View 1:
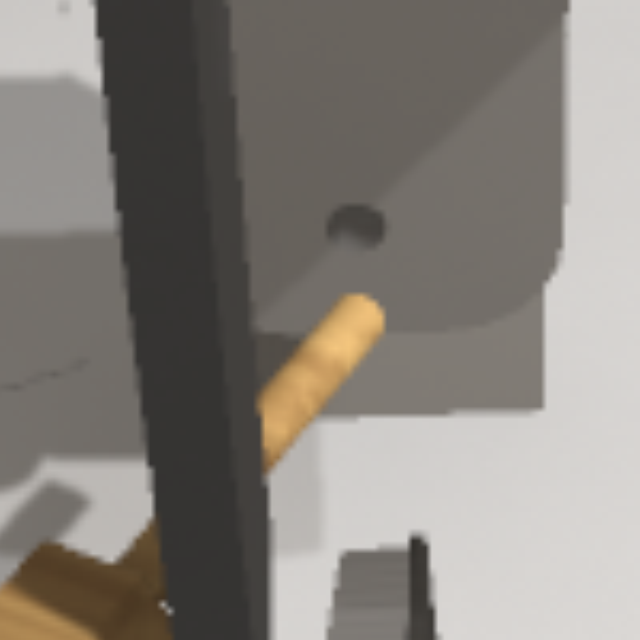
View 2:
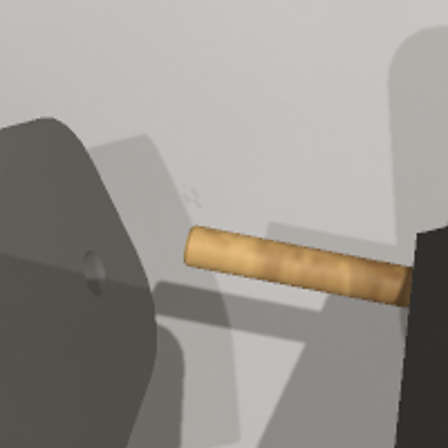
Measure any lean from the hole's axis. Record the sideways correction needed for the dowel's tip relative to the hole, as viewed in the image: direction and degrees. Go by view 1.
Left, 28°
